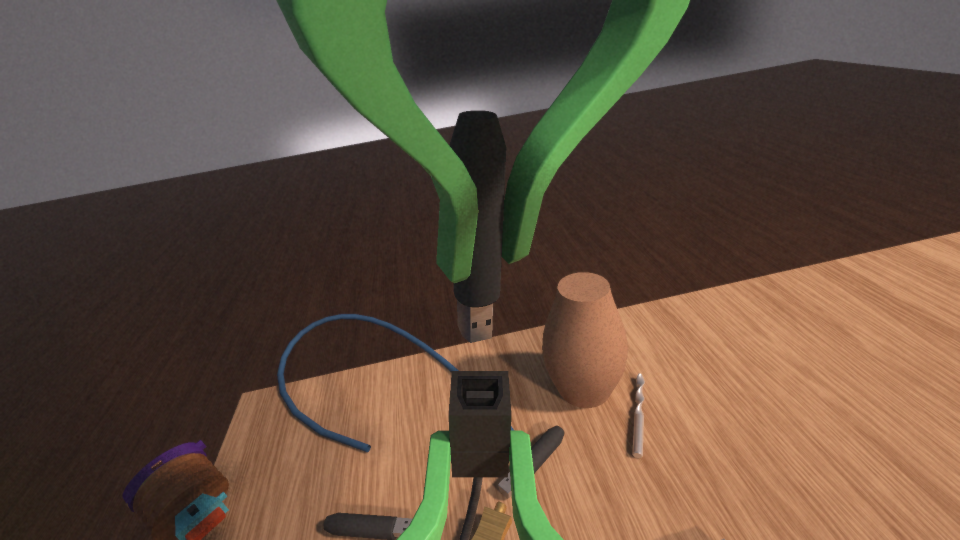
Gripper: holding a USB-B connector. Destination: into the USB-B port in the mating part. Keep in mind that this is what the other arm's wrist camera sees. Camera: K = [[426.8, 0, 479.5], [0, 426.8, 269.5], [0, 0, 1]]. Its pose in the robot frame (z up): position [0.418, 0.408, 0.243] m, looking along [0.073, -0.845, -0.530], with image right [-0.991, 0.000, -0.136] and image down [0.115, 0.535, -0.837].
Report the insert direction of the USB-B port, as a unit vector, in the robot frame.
[0.14, 0.00, -0.99]
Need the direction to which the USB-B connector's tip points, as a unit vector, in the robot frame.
[0.14, -0.01, -0.99]
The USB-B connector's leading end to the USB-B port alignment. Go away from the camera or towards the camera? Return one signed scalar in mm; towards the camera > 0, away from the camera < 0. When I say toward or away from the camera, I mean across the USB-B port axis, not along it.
+14.2
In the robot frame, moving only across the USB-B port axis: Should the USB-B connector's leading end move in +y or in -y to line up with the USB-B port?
+y
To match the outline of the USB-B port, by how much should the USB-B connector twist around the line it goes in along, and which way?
Clockwise, 19°.
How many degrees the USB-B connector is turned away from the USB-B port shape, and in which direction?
19° counterclockwise
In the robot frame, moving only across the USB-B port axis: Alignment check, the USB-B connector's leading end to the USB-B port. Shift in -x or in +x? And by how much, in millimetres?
-x, 0.9 mm
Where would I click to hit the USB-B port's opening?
(479, 392)
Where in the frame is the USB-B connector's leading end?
(476, 332)
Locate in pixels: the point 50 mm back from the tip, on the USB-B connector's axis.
(477, 134)
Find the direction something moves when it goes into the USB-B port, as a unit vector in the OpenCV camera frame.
[0.00, 0.84, 0.54]
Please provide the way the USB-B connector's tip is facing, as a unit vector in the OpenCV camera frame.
[-0.01, 0.84, 0.55]
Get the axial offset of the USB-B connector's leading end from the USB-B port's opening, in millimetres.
6.3 mm
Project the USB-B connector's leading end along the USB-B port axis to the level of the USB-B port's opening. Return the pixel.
(476, 350)
